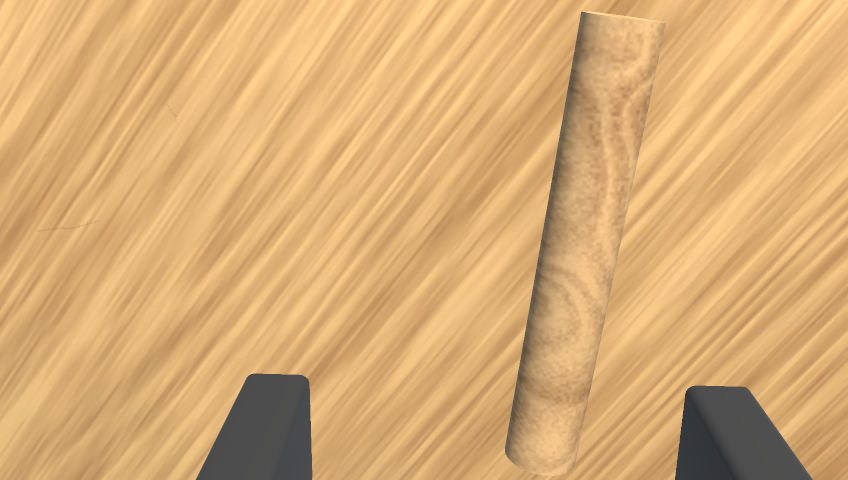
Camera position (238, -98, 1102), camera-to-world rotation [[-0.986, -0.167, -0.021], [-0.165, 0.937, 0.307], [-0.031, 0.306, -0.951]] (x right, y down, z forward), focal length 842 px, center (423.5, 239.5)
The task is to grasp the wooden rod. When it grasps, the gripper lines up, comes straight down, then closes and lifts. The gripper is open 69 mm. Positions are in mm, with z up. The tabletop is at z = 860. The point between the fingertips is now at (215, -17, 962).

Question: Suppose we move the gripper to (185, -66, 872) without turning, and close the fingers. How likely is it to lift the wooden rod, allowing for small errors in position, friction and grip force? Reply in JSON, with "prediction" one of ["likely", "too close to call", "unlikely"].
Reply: {"prediction": "too close to call"}
